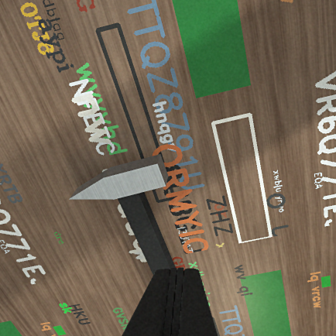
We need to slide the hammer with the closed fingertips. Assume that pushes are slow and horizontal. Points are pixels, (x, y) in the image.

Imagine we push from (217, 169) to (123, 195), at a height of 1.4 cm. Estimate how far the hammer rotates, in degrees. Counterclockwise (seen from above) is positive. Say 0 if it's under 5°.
0
